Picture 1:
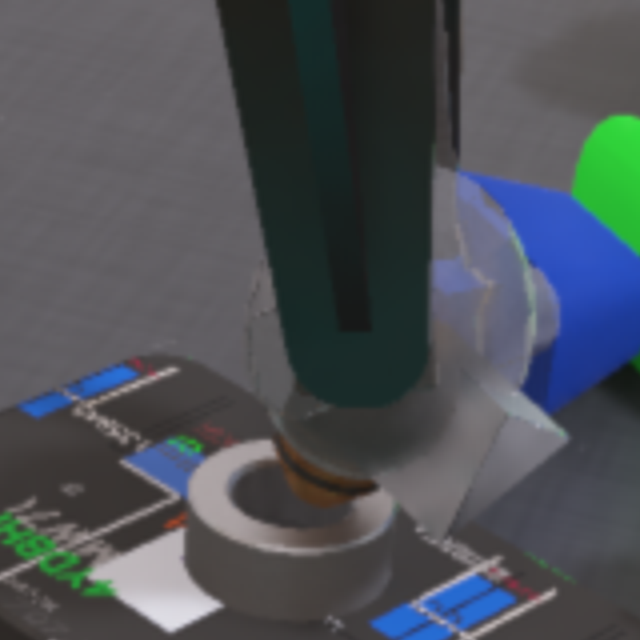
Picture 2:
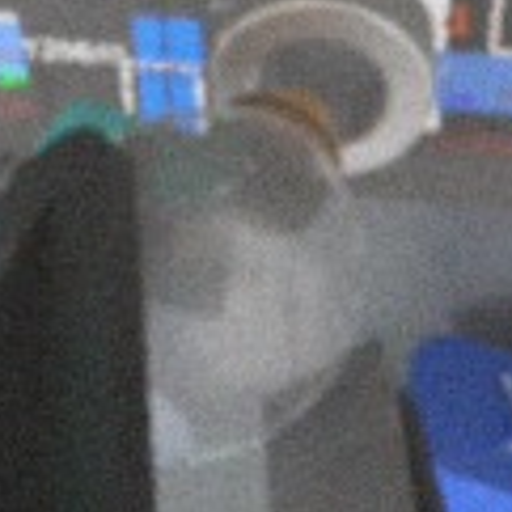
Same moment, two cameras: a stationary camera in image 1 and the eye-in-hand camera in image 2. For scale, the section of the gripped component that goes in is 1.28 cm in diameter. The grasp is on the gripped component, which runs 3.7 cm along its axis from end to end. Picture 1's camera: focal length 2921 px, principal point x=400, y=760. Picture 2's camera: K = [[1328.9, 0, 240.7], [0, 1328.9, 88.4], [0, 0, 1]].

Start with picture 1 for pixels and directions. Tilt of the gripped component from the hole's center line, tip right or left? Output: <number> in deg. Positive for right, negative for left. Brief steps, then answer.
Tip at x=315, y=487
30 mm back along its center line: x=416, y=267
If it were straight, that would be at x=340, y=229
The difference has a component of 79.2 px right
At about 10.14 px/mm, that's 79.2 / 10.14 = 7.8 mm
Its tail end leans asin(7.8 / 30) = 15° that way, so its tip points left
=> -15
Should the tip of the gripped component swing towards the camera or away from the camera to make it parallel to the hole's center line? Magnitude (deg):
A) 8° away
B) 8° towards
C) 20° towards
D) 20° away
B
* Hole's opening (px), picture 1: x=293, y=492
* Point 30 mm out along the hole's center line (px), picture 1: x=315, y=235
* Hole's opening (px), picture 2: x=319, y=94
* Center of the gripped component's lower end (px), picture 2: x=299, y=110
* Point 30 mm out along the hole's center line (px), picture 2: x=281, y=329
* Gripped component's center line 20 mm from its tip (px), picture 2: x=211, y=257
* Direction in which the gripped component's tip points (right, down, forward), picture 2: [0.42, -0.64, 0.64]
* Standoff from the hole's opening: 1.0 mm
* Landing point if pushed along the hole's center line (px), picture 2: x=300, y=104
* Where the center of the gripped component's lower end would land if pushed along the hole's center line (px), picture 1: x=314, y=495
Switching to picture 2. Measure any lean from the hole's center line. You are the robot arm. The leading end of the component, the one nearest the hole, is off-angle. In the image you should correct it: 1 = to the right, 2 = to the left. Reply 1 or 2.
2
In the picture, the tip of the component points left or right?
right
